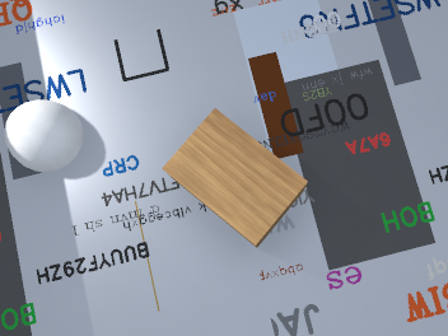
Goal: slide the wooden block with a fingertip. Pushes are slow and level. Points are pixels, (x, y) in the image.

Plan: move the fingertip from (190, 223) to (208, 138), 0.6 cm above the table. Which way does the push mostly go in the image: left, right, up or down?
up

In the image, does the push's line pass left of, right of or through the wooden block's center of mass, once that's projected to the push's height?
Left of it

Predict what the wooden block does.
It slides, and turns clockwise by about 40° (seen from above).
